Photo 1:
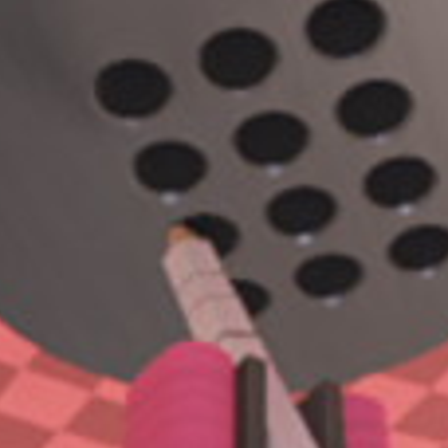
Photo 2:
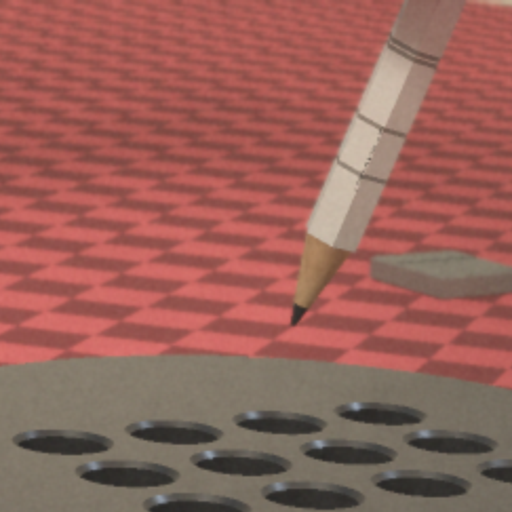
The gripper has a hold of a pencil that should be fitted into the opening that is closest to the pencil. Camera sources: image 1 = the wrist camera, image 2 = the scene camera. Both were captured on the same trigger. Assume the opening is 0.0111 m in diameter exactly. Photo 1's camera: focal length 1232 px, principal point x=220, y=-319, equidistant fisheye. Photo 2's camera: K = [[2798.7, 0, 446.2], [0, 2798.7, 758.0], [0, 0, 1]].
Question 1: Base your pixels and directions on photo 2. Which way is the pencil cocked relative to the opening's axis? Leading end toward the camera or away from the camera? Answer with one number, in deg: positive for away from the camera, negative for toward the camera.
5
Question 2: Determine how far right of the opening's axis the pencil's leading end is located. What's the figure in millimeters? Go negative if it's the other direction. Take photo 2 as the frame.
0.9
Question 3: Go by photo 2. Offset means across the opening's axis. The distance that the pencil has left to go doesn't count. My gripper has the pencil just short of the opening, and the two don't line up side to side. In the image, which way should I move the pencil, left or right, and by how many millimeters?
Left, 0.9 mm
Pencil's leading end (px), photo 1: x=173, y=224
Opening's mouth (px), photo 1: x=169, y=171
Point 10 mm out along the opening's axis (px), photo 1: x=170, y=215
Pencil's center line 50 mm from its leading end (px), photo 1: x=261, y=412
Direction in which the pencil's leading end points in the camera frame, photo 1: [-0.22, 0.00, 0.98]
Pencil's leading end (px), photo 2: x=292, y=325
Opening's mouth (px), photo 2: x=280, y=422
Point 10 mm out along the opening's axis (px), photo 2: x=284, y=346
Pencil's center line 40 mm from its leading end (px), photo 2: x=419, y=35
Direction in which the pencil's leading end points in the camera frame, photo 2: [-0.41, 0.83, 0.38]
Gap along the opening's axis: 12.8 mm
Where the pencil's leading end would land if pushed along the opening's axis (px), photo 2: x=286, y=423
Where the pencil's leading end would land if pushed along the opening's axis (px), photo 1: x=172, y=167
